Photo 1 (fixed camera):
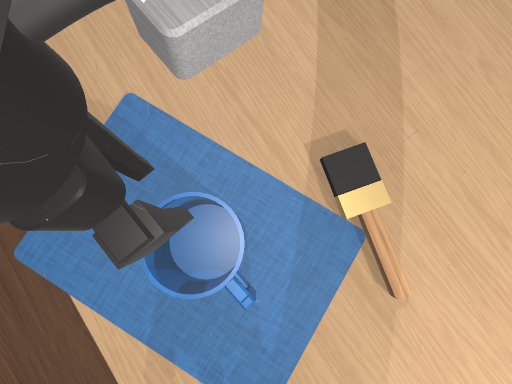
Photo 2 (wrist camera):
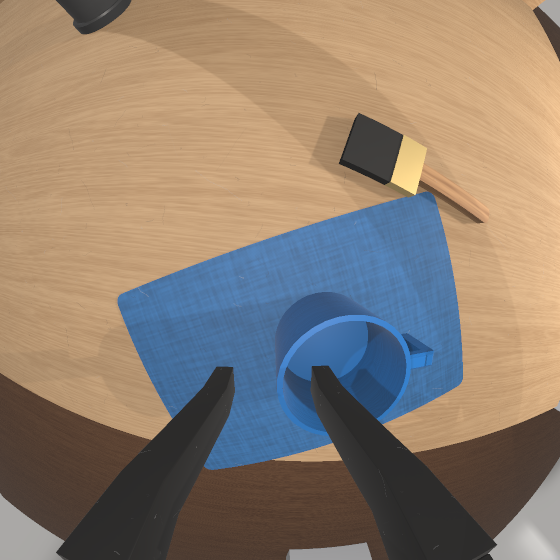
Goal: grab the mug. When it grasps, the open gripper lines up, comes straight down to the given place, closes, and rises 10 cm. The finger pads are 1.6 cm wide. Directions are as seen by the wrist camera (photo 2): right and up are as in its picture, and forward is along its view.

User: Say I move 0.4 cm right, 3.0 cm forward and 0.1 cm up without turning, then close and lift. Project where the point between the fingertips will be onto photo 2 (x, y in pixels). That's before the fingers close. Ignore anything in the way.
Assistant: [280, 362]

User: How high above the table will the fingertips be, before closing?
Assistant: 5.2 cm

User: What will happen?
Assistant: It's held firmly, and lifts cleanly.

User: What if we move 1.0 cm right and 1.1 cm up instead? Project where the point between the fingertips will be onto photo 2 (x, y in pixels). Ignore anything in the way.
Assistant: [290, 362]

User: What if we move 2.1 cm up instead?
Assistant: [272, 343]
